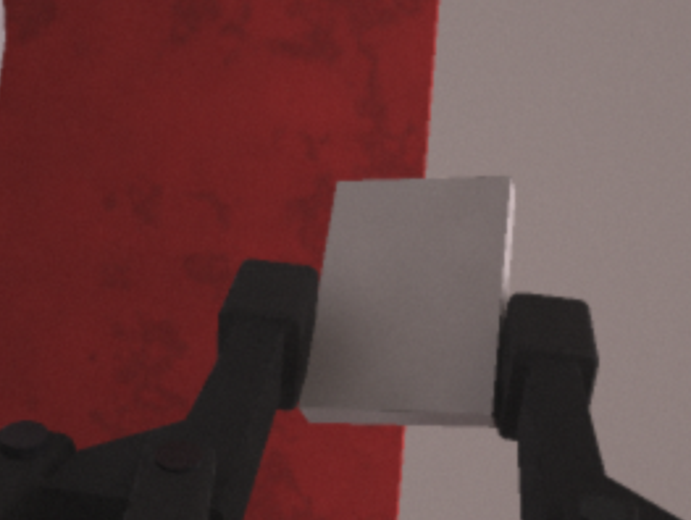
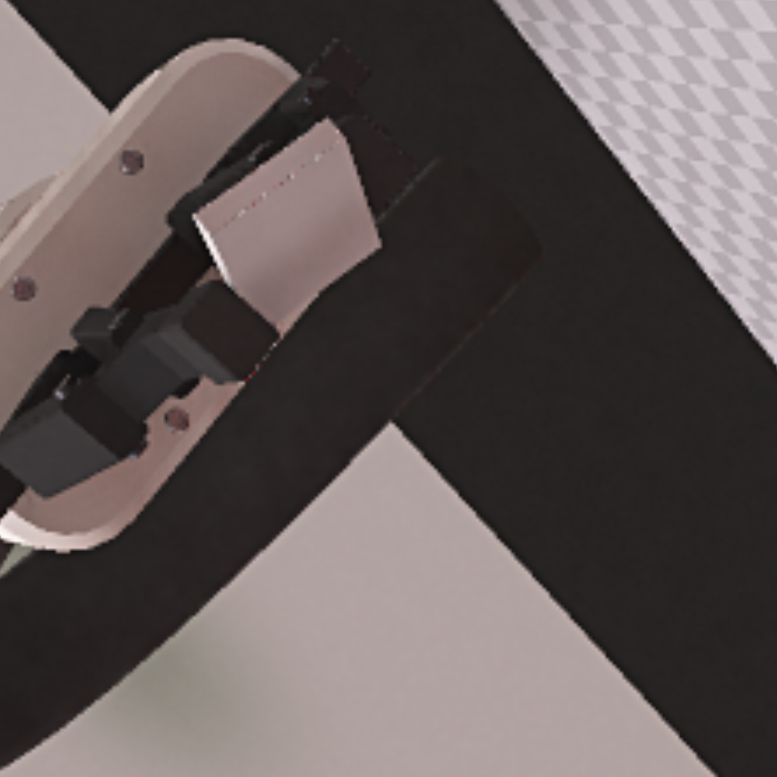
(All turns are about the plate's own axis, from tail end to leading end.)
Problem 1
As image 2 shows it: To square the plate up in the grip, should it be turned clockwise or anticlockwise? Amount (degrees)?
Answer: anticlockwise, 15 degrees
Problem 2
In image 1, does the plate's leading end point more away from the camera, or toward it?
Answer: away
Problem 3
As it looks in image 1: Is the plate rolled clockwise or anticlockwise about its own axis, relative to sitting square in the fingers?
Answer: anticlockwise
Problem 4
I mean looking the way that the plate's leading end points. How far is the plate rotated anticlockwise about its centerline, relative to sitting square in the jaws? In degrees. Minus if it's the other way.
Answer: 15
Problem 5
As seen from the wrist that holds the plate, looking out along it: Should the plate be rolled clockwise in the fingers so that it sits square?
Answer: yes
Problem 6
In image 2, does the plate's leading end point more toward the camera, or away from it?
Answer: toward
